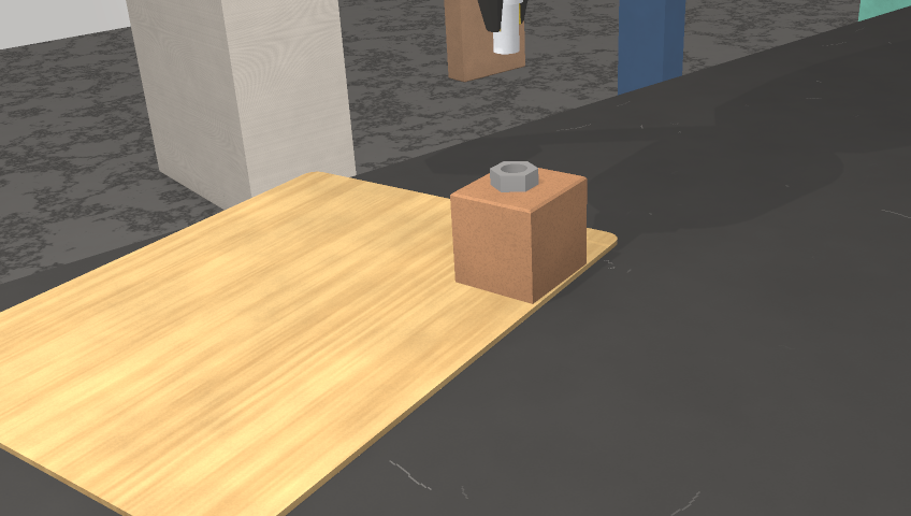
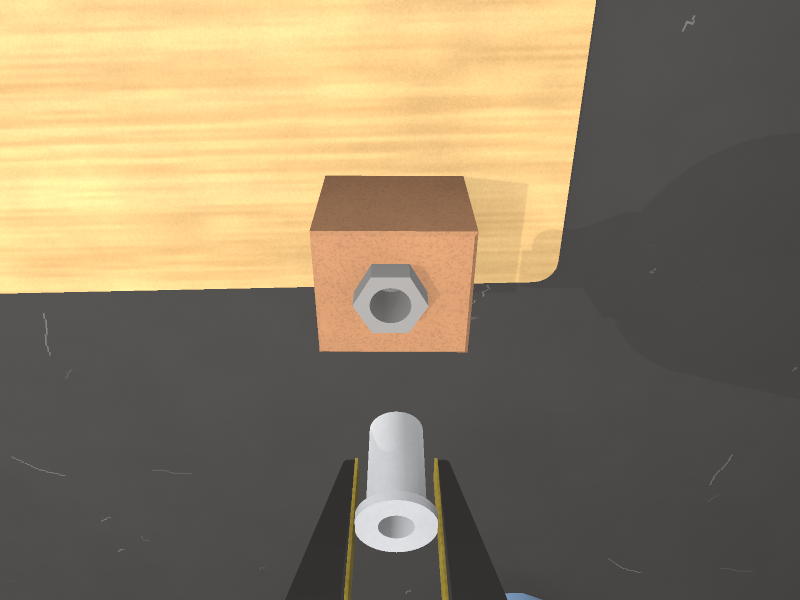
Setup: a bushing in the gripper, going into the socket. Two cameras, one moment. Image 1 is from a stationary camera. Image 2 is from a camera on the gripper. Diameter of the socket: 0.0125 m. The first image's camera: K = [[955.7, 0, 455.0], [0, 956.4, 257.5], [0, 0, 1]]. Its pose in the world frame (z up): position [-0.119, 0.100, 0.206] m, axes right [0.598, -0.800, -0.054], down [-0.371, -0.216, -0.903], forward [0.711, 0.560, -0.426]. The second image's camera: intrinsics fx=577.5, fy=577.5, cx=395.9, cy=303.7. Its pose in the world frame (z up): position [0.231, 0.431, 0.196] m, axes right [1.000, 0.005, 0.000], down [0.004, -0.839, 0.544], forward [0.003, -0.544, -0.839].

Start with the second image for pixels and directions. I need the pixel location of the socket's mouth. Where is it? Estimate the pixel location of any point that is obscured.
(390, 306)
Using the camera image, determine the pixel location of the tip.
(396, 430)
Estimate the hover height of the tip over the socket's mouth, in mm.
54.4 mm
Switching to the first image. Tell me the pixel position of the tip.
(506, 50)
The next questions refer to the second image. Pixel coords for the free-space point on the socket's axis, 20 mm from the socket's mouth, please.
(389, 346)
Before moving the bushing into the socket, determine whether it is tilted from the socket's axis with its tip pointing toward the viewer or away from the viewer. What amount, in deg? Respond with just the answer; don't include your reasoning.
toward, 1°
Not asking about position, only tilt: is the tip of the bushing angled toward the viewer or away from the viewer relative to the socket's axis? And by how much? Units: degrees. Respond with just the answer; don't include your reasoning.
toward, 1°
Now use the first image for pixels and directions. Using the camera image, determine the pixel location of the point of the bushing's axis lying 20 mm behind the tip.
(505, 5)
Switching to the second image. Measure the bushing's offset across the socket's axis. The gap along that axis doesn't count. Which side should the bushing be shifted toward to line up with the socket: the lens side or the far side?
the far side
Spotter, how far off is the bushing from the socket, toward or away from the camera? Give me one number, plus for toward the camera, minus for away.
+3.3 mm
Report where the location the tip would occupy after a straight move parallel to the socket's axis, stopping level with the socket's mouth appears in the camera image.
(396, 296)
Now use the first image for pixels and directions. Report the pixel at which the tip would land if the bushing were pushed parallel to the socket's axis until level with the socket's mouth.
(510, 166)
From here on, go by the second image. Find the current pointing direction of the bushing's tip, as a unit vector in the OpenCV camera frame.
[0.00, -0.56, 0.83]
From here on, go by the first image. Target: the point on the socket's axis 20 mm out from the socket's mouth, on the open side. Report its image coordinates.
(512, 127)
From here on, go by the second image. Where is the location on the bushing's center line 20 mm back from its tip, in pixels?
(396, 510)
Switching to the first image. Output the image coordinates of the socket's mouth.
(513, 168)
